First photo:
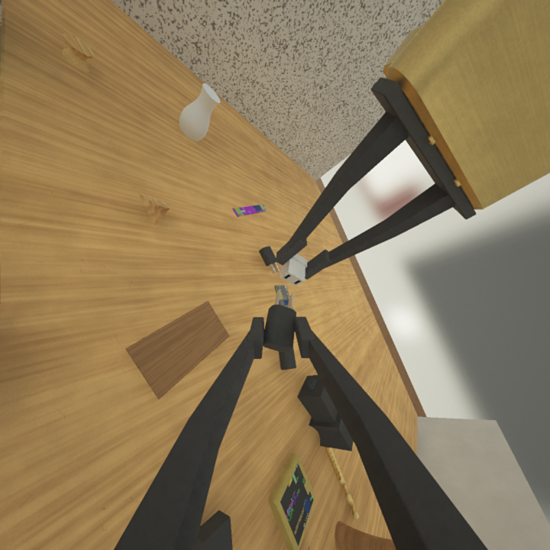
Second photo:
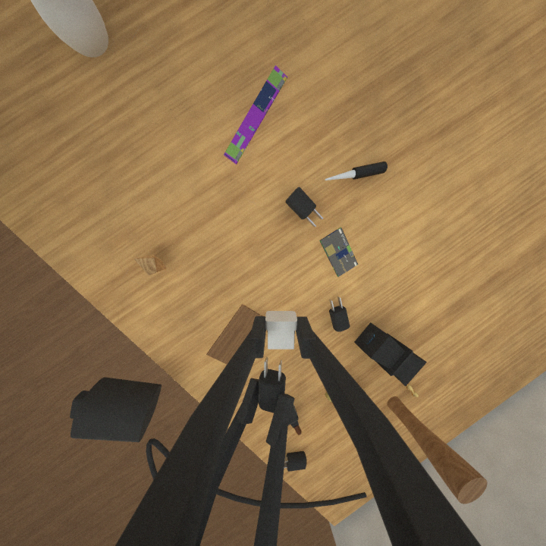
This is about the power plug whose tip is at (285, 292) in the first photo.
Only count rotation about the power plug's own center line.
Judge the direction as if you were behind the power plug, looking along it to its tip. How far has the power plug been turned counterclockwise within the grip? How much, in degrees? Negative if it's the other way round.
-23
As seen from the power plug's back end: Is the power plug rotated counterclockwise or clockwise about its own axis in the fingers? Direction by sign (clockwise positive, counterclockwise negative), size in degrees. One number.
23
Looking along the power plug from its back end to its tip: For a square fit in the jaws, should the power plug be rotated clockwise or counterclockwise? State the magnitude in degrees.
counterclockwise, 23 degrees
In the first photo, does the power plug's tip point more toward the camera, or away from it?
away
